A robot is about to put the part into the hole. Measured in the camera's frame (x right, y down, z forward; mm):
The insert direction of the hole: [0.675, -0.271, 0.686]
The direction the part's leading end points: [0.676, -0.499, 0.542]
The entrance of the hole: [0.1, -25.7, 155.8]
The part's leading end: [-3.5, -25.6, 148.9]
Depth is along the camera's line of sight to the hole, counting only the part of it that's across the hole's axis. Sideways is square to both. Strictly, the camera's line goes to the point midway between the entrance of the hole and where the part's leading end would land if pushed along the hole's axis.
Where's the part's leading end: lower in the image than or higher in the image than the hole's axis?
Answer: higher
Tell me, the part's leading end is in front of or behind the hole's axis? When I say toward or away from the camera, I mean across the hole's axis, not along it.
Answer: in front
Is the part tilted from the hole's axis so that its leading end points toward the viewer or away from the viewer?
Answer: toward
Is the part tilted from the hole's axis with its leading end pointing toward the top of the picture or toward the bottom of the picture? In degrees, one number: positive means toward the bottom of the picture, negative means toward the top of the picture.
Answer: -14
